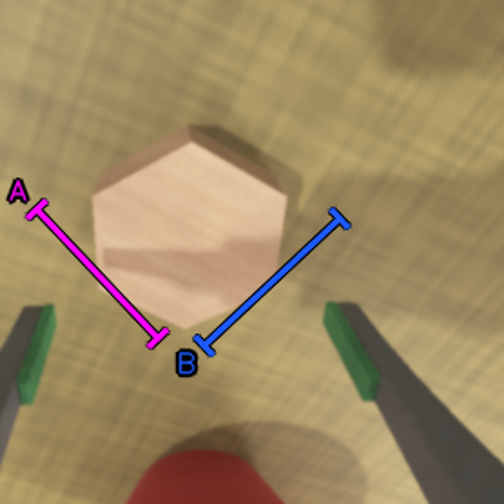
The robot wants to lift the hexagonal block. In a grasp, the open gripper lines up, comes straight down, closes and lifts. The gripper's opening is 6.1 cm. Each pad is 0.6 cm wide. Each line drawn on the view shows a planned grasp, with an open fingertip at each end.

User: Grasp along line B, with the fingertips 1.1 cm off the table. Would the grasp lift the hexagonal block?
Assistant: No.
